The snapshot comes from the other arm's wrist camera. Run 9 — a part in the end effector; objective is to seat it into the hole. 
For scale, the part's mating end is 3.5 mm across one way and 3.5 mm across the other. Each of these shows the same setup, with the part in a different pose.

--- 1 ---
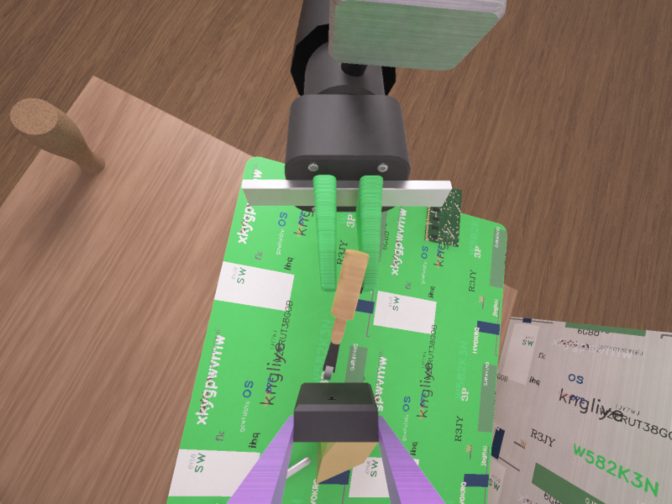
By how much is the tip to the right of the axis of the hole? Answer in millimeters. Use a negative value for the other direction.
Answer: -2

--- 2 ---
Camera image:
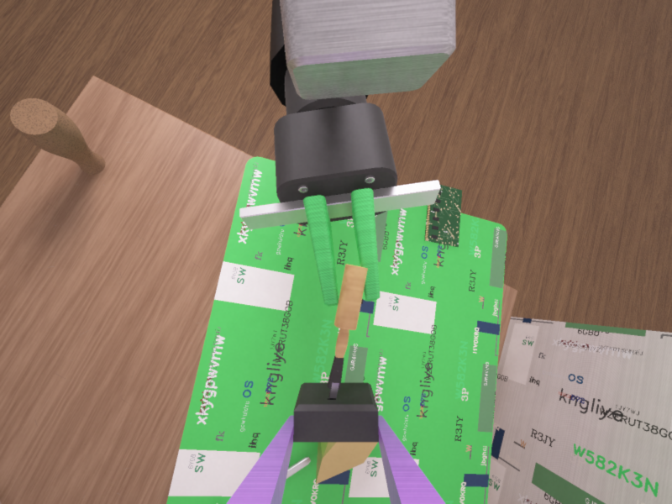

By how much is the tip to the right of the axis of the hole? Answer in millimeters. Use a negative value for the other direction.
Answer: 0

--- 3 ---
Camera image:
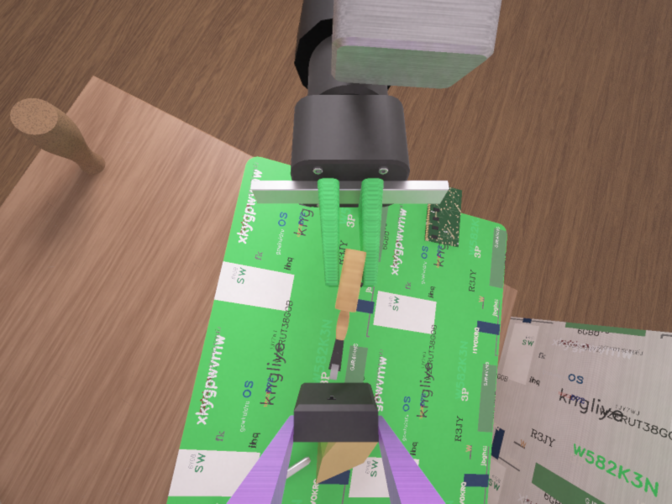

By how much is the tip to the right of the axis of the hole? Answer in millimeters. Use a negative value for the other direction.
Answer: 1

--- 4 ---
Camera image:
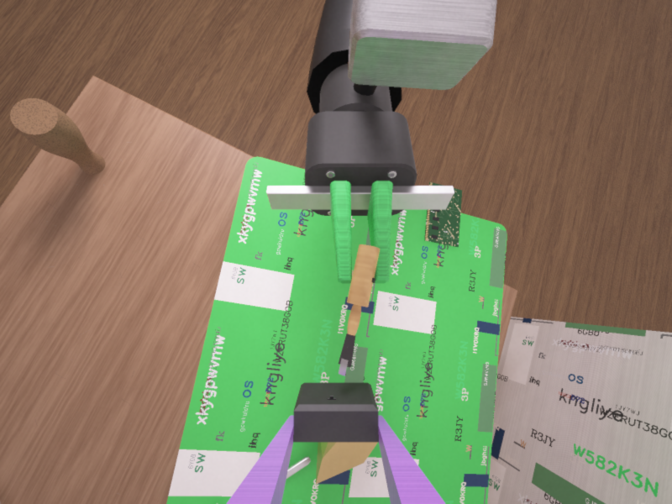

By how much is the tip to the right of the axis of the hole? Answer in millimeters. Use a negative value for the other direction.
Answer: 5

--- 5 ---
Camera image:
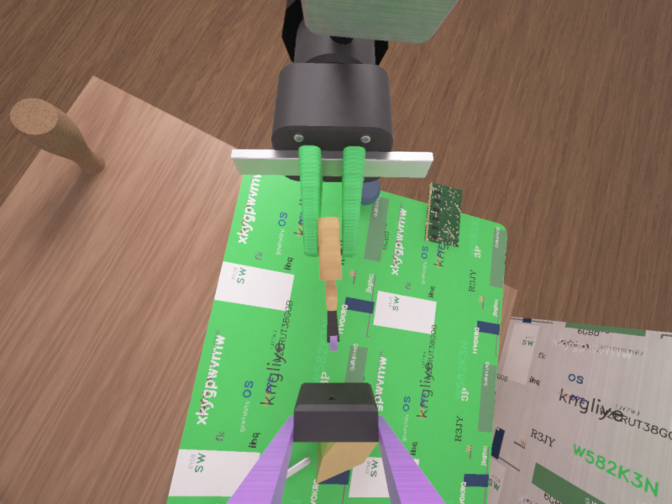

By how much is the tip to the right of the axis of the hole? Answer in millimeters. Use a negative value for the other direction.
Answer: 1

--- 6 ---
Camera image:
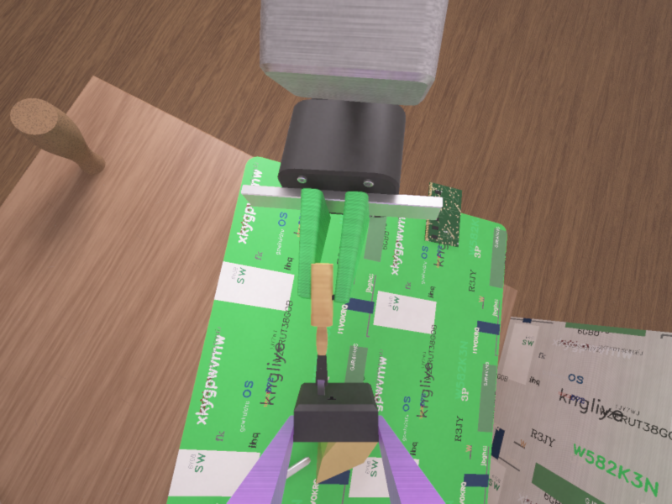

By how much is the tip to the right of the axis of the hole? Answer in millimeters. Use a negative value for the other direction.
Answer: -5
